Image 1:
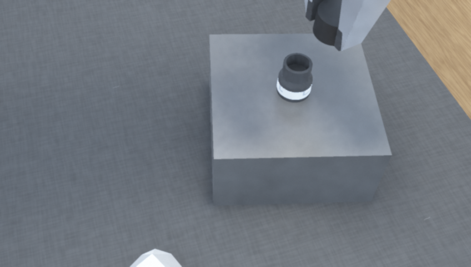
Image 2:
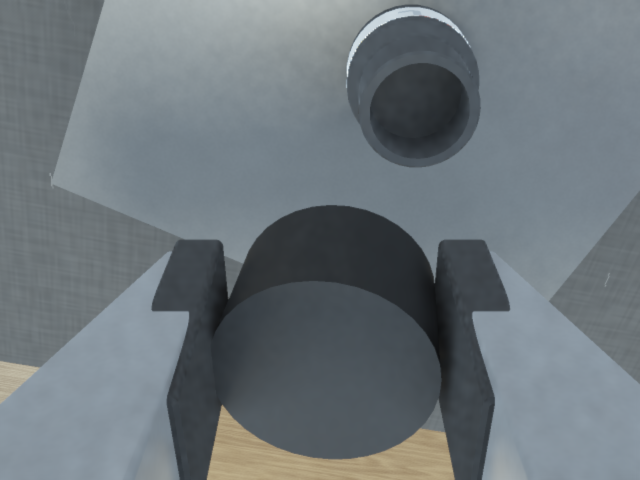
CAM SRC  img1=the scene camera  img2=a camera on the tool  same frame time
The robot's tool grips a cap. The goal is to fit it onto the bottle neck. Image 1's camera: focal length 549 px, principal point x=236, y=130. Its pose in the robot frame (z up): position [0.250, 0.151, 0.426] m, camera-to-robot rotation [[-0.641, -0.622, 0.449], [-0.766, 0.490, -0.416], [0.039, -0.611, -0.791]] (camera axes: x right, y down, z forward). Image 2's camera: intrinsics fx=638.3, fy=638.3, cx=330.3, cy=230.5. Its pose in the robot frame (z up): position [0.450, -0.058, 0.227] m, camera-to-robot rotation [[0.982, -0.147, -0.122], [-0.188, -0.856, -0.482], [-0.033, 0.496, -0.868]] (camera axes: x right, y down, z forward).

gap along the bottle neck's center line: 40.2 mm
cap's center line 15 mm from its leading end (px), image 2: x=327, y=353
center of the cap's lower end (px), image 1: x=332, y=31
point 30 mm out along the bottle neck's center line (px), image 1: x=303, y=35
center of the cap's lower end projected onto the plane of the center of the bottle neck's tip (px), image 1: x=323, y=68

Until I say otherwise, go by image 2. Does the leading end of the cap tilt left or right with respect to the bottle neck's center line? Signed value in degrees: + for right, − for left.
+3.9

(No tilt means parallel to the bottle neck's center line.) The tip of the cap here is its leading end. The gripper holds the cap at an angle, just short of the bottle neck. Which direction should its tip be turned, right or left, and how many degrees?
Left, 3.9 degrees
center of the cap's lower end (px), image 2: x=337, y=290
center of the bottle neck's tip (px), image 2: x=419, y=112

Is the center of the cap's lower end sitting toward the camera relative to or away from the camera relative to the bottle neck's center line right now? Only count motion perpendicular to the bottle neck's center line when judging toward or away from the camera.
away

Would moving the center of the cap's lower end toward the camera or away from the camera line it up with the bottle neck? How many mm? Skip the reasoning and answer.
toward, 13.0 mm
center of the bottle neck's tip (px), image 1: x=298, y=62
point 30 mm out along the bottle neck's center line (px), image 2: x=436, y=176
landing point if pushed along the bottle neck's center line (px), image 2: x=341, y=179
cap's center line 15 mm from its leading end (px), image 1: x=336, y=17

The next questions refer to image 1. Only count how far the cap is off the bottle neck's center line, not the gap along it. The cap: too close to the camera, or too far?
Too close

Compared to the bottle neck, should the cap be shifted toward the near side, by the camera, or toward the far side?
Toward the far side, 1.4 mm.

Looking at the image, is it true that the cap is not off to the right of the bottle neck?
No

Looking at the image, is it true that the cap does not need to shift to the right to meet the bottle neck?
Yes
